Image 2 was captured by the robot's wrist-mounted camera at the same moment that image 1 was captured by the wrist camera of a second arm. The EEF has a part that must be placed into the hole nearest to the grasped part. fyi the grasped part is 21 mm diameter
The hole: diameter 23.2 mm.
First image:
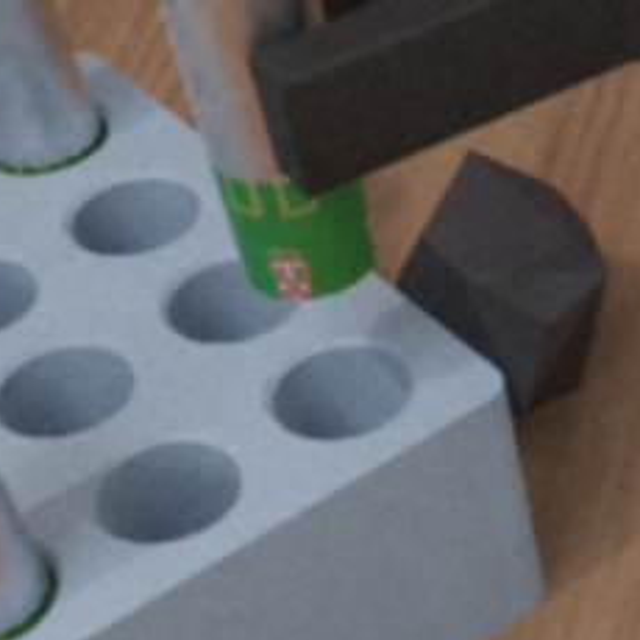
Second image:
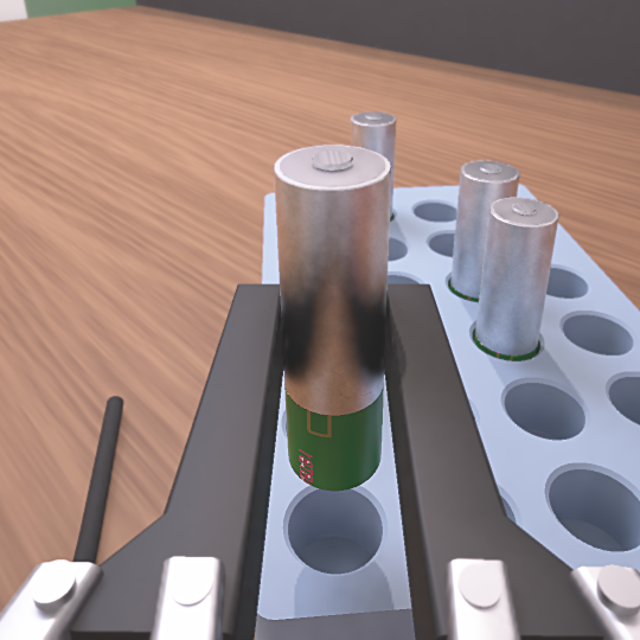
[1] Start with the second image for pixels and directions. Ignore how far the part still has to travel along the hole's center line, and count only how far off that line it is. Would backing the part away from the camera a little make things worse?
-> No
